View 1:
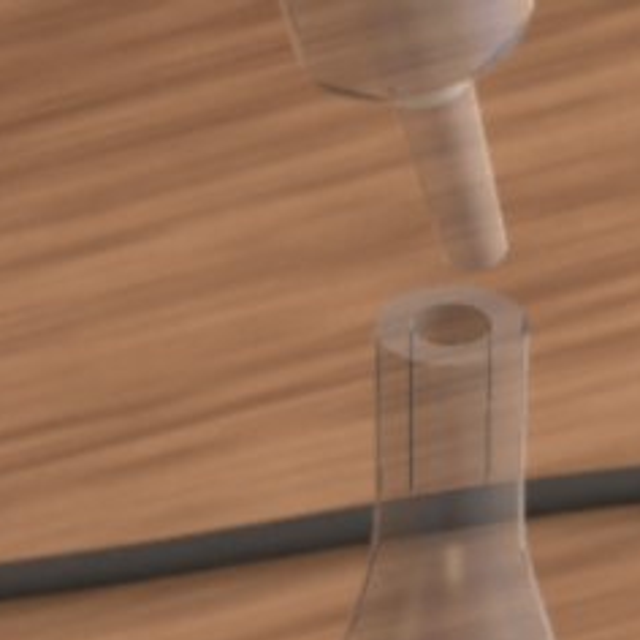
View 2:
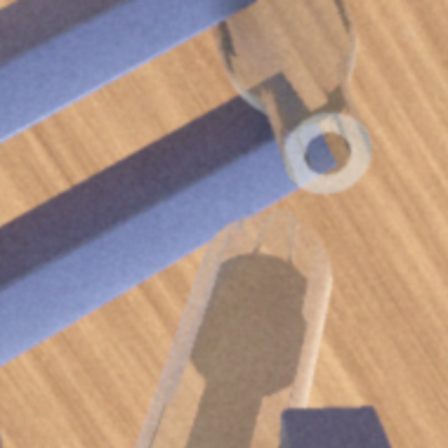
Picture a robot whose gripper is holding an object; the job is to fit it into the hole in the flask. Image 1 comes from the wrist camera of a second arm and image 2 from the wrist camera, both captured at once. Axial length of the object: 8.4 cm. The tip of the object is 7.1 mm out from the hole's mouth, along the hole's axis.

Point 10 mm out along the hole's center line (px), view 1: [451, 135]
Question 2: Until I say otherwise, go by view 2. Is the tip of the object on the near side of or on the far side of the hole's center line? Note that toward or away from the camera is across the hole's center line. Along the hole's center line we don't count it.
Far side
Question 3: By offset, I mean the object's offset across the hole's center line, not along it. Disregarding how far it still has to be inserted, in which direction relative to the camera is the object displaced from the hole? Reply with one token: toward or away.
away
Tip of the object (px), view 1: [476, 251]
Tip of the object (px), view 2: [280, 226]
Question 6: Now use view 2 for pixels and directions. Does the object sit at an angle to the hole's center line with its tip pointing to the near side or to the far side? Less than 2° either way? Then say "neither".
Far side
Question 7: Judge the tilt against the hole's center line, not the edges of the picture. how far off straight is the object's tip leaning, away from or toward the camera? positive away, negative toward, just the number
+13°
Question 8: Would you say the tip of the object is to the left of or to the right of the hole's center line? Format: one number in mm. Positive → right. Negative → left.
-6
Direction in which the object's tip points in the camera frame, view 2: [0.15, -0.42, 0.90]
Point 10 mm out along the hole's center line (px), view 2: [347, 207]
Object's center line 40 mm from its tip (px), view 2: [228, 411]
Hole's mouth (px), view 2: [327, 153]
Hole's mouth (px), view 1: [450, 324]
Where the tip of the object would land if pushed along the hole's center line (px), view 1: [474, 386]
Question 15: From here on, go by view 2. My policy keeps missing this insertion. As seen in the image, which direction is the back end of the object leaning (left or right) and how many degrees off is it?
Left, 10 degrees
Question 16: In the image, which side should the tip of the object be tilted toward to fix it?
Left
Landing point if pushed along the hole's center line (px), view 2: [268, 187]
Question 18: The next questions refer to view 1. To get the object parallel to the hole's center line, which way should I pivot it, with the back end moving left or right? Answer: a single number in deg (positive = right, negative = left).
13
